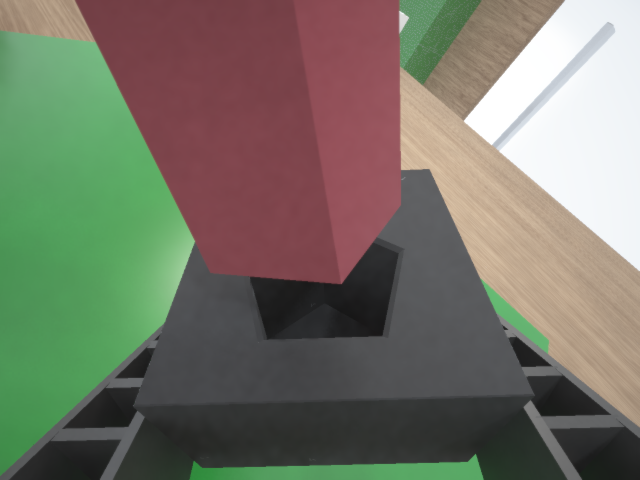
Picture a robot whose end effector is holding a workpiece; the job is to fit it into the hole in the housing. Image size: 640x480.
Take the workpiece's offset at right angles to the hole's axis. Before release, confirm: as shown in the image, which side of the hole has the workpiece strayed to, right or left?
Left
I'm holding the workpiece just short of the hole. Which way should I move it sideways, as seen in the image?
Right.
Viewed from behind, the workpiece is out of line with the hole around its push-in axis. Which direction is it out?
Clockwise
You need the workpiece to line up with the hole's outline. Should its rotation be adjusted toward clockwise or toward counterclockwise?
It should be adjusted toward counterclockwise.
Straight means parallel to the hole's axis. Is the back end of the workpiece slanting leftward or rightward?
It slants leftward.
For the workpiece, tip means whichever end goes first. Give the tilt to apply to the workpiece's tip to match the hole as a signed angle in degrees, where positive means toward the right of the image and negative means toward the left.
-6.4°
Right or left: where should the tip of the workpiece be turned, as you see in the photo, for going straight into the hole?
left
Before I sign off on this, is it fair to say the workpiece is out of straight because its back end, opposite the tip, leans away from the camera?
Yes
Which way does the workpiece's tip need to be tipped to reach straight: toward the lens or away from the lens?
Away from the lens, by 6.0°.
